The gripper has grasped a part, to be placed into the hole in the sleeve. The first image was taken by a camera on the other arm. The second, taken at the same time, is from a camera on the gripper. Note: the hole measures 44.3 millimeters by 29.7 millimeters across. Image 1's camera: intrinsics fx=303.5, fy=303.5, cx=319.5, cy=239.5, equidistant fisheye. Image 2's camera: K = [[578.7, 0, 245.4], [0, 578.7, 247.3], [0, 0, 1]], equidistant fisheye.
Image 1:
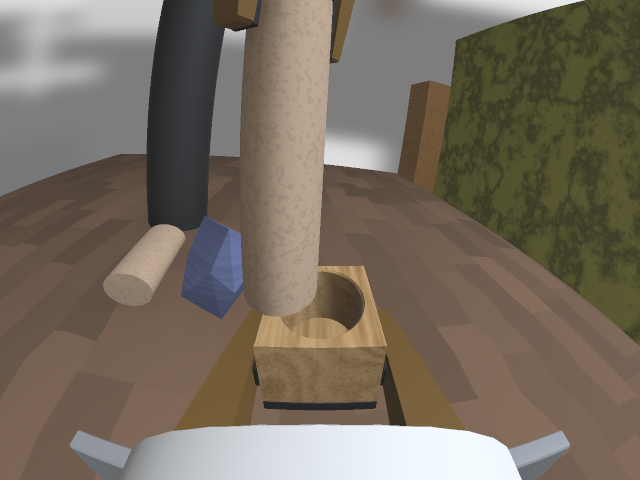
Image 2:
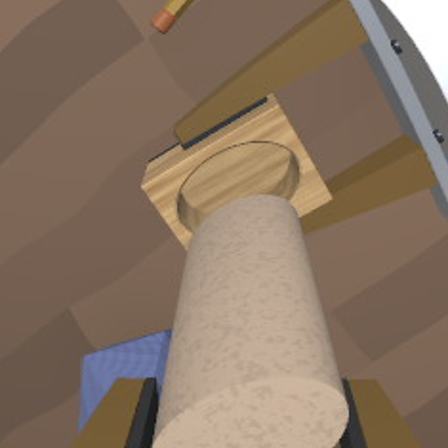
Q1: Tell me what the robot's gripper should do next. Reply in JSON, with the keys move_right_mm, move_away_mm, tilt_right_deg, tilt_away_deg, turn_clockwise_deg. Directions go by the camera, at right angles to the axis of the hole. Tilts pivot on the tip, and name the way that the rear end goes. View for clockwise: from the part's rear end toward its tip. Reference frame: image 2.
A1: {"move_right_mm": 0.4, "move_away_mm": -16.2, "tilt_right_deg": 2, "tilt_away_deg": 2, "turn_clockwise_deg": 1}
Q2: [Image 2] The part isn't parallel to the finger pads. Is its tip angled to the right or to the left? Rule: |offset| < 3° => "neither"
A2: neither
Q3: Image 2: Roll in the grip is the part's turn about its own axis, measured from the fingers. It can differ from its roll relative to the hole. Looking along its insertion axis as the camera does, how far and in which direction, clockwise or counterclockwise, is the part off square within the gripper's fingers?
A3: It's 32° counterclockwise off square in the fingers.
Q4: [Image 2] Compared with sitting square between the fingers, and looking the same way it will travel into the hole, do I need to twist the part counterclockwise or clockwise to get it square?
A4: clockwise
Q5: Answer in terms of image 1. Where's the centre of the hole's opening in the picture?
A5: (320, 297)
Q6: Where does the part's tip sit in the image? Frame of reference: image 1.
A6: (280, 285)
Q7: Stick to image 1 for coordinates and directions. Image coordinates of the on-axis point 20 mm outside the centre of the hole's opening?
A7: (320, 244)
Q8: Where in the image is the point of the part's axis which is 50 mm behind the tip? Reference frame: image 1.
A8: (283, 146)
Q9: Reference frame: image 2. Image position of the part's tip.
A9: (242, 238)
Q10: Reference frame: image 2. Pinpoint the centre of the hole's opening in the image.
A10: (238, 193)
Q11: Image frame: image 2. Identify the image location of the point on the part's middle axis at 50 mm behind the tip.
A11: (244, 313)
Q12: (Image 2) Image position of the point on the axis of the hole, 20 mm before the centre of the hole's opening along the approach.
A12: (241, 216)
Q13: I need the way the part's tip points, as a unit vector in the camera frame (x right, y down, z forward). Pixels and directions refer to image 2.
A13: [-0.01, -0.41, 0.91]
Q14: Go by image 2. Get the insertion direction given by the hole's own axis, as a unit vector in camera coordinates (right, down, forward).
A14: [-0.06, -0.44, 0.90]
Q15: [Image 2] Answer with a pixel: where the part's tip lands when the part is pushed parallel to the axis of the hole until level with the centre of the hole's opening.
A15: (242, 237)
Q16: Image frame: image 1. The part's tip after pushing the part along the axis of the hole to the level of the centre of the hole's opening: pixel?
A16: (280, 287)
